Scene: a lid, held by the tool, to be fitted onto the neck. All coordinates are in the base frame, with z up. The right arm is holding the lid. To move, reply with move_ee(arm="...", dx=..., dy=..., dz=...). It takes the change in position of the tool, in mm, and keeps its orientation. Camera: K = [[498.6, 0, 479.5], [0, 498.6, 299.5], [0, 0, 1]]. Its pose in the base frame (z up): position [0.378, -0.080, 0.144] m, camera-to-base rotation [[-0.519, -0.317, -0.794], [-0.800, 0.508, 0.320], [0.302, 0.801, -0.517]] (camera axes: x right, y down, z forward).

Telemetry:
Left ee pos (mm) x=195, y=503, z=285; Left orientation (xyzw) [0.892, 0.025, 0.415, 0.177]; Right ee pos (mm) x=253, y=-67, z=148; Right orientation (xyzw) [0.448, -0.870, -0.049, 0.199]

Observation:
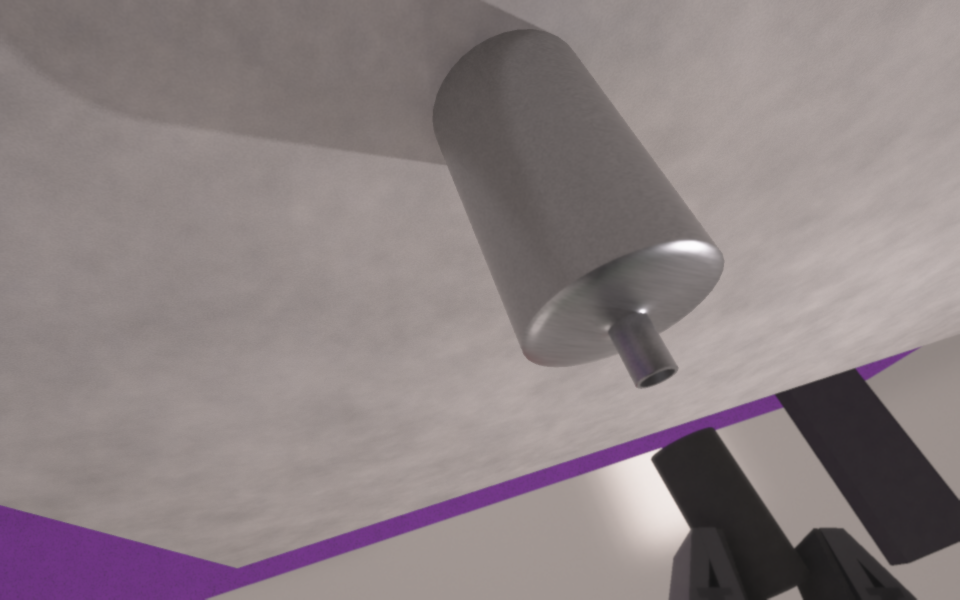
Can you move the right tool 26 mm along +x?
move_ee(arm="right", dx=26, dy=0, dz=0)
